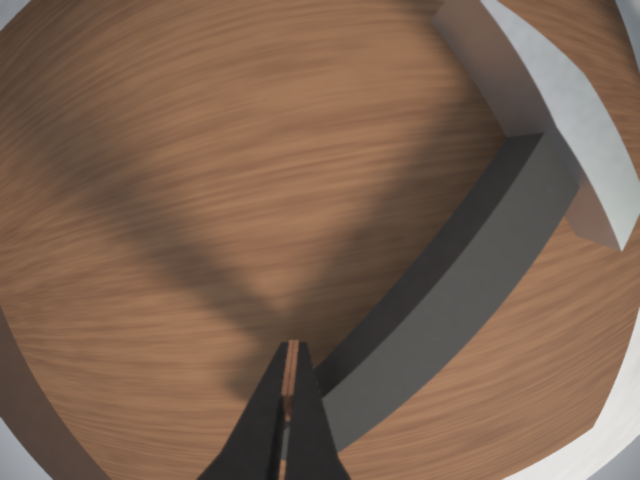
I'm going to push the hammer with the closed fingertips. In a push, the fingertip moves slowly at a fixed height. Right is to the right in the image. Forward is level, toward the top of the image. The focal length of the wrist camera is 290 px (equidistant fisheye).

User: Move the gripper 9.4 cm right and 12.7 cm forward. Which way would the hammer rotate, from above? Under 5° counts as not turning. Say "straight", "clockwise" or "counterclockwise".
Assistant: clockwise
